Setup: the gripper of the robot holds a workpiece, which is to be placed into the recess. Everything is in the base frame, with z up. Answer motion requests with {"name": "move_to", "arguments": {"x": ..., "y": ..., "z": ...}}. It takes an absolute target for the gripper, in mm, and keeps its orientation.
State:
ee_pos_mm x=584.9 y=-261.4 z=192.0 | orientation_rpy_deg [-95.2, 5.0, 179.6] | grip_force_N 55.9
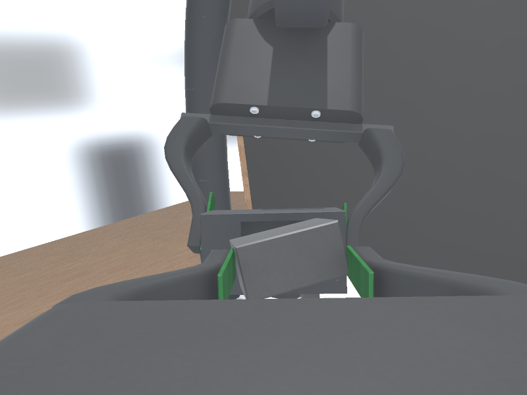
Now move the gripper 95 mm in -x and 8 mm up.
{"name": "move_to", "arguments": {"x": 489.9, "y": -261.4, "z": 200.0}}
